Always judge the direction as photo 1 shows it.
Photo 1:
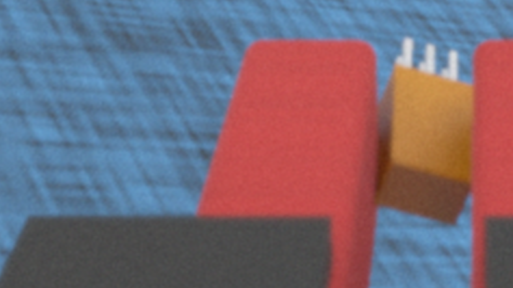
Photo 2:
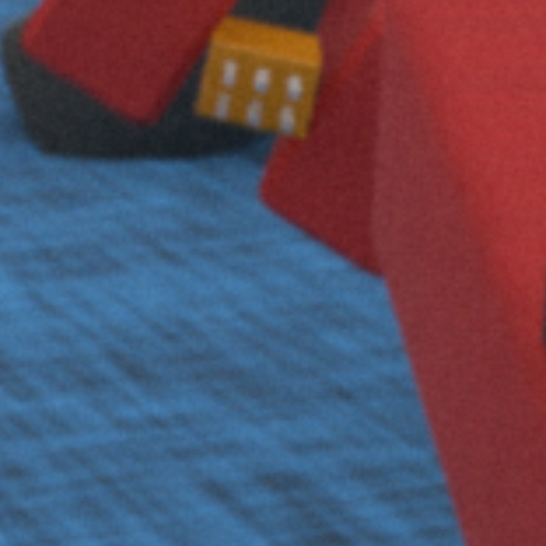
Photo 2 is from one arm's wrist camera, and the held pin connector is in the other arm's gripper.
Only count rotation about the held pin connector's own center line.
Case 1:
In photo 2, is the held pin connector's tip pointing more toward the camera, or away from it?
Toward

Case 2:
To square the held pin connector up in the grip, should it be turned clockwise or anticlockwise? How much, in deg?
19.9 degrees anticlockwise
